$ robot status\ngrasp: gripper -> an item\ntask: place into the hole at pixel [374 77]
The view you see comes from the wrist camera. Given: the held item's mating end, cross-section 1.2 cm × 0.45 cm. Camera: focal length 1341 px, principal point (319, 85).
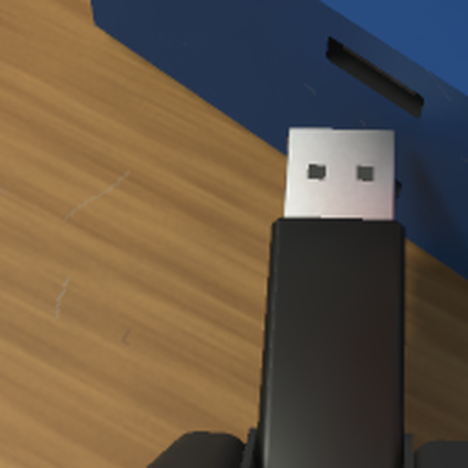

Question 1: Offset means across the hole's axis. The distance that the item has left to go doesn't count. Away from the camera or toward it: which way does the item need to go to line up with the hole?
toward
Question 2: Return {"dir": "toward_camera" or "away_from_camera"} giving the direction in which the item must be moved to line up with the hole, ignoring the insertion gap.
{"dir": "toward_camera"}
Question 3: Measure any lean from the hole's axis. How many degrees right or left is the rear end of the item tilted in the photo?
31° right.
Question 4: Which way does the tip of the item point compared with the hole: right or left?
Left
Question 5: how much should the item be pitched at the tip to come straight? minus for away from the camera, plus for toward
+12°
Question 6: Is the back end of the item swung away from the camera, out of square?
No
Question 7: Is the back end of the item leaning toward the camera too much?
Yes
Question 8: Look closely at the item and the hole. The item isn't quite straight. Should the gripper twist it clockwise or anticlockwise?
clockwise
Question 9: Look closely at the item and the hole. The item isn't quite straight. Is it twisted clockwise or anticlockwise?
anticlockwise
